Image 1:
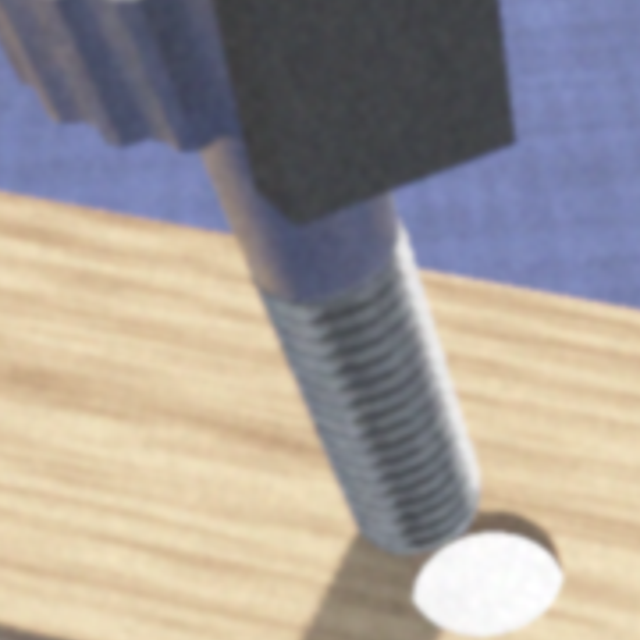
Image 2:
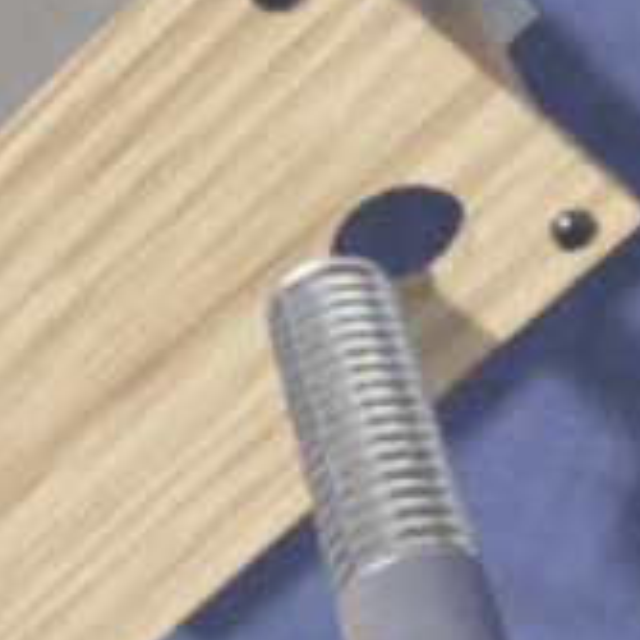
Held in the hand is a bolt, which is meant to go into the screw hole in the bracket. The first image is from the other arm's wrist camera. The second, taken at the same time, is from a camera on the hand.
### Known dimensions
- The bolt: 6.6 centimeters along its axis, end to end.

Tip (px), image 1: (417, 502)
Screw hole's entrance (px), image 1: (485, 570)
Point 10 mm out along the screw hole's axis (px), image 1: (474, 500)
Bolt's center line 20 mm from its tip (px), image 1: (363, 353)
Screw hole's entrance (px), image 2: (403, 246)
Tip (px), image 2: (330, 302)
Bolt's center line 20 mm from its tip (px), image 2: (378, 472)
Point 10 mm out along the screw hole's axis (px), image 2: (431, 315)
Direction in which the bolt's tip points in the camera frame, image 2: [-0.27, -0.69, 0.67]
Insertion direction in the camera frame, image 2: [-0.30, -0.62, 0.72]
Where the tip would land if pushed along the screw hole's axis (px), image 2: (322, 279)
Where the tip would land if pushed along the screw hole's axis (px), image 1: (422, 525)
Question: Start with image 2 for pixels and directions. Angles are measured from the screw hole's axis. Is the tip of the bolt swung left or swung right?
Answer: It's swung right.
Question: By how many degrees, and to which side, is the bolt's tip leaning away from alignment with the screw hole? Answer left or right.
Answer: 2 degrees, right
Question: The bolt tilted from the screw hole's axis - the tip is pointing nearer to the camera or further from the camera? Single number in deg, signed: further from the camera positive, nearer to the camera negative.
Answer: -5
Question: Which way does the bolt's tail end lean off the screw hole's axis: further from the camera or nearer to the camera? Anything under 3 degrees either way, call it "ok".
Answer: Further
